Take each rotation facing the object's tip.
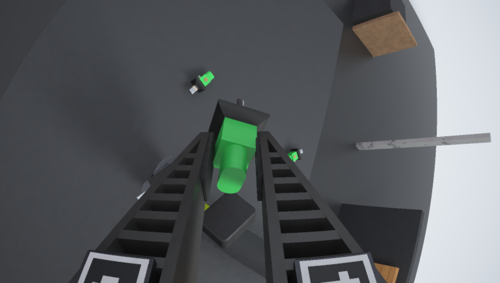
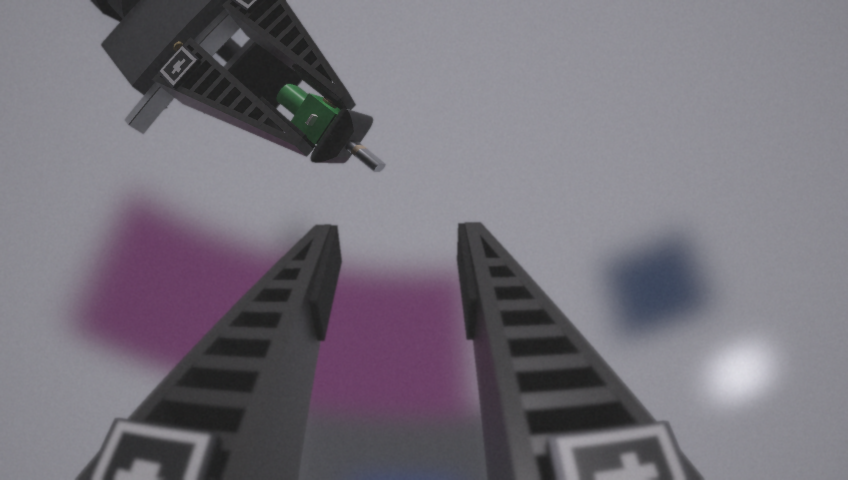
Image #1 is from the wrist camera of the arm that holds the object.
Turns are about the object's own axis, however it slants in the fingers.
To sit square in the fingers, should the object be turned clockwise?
yes
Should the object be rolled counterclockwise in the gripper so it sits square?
no
